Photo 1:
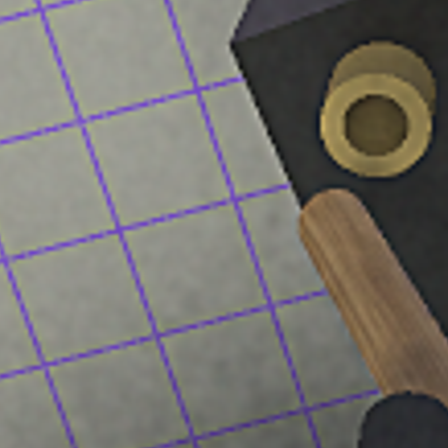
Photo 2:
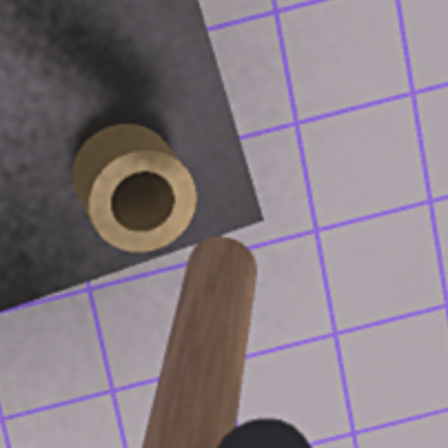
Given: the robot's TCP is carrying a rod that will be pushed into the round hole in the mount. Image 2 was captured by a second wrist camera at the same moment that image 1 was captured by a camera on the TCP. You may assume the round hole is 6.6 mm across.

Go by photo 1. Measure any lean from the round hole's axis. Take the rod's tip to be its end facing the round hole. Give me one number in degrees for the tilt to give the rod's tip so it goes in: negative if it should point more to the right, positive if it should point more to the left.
-19°
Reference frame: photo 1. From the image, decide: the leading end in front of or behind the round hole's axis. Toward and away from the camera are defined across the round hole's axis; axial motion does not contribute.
behind
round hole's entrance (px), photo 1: [375, 125]
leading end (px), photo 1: [331, 222]
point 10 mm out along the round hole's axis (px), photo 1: [367, 167]
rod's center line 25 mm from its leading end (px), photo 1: [412, 362]
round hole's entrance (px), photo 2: [142, 201]
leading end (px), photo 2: [221, 268]
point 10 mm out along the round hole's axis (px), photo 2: [167, 238]
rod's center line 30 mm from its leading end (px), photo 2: [194, 411]
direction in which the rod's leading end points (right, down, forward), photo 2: [0.29, -0.25, 0.92]
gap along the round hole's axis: 19.7 mm
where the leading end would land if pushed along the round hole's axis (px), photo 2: [166, 193]
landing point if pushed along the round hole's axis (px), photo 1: [351, 133]
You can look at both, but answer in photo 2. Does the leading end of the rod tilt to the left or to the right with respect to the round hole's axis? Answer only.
right
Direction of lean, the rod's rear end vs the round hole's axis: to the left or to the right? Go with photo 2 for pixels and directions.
left
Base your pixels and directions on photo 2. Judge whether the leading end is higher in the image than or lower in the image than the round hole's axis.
higher
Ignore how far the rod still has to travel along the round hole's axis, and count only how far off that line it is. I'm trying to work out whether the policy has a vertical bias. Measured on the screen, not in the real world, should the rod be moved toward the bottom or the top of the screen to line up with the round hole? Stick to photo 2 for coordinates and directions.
Bottom
